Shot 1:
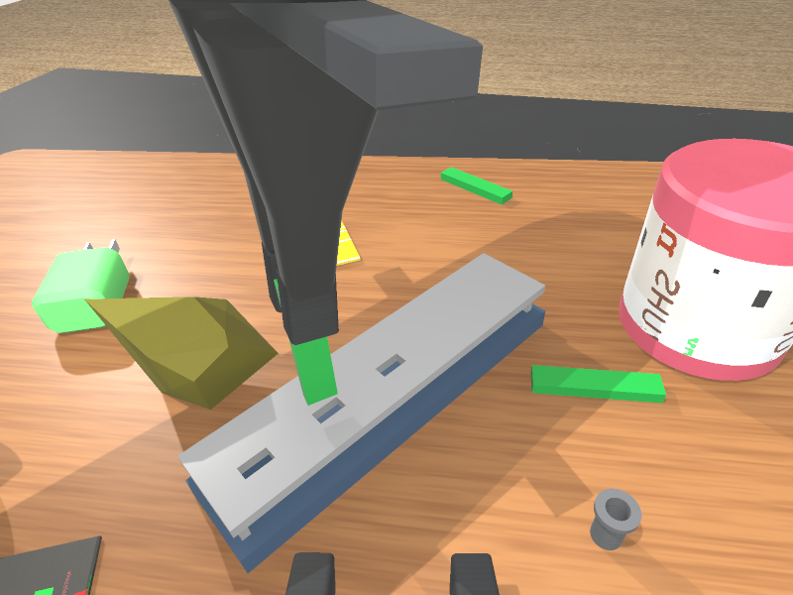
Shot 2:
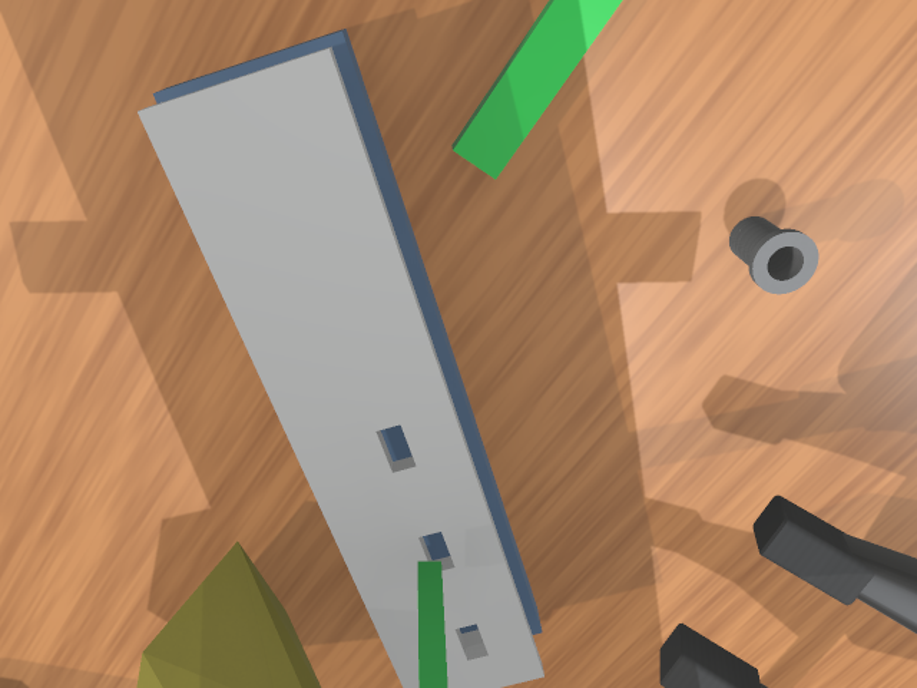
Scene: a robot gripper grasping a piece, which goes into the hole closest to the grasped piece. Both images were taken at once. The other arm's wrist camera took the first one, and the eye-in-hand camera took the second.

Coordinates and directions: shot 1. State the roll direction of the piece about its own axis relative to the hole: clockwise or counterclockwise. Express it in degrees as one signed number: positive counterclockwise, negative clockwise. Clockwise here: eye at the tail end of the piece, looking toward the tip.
-17

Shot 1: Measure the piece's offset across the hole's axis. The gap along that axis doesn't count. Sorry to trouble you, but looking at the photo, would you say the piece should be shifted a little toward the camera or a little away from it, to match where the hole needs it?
toward

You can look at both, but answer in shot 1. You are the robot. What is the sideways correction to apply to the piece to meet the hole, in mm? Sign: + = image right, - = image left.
+1.5 mm

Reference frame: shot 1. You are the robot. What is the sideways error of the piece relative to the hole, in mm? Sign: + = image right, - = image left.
-1.5 mm
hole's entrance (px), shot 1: [328, 410]
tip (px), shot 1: [320, 394]
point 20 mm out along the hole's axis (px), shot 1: [320, 369]
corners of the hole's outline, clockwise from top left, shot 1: [311, 414], [336, 396], [345, 405], [320, 423]
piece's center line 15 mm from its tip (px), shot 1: [313, 363]
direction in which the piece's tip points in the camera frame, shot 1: [0.05, 0.76, 0.65]
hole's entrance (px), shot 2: [436, 552]
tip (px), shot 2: [429, 580]
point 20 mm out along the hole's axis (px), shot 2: [440, 623]
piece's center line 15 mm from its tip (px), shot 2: [431, 636]
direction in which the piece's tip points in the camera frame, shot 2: [-0.03, -0.42, 0.91]
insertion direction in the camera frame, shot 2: [-0.03, -0.42, 0.91]
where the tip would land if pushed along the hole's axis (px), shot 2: [428, 557]
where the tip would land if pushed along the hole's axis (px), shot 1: [323, 407]

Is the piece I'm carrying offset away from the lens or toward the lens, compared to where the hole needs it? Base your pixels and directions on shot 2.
It's offset away from the lens.

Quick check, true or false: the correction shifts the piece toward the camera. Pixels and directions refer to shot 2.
True
